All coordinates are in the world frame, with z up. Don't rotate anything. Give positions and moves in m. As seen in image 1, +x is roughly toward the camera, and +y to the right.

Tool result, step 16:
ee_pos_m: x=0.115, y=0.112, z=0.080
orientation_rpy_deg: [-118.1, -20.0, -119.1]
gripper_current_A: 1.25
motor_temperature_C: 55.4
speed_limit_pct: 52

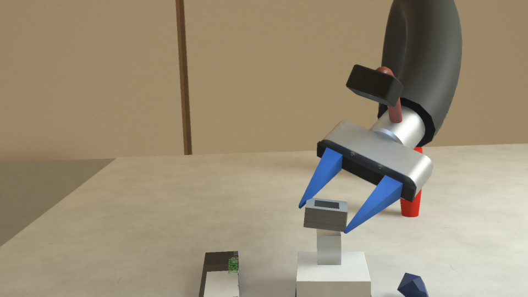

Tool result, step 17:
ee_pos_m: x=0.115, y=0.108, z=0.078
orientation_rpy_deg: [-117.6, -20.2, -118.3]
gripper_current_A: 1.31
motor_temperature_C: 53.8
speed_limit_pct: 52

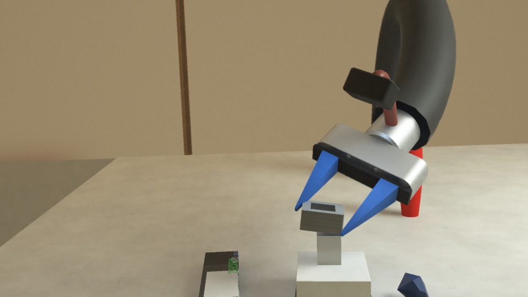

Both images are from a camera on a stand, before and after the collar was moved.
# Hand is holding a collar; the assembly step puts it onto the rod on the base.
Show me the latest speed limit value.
52%
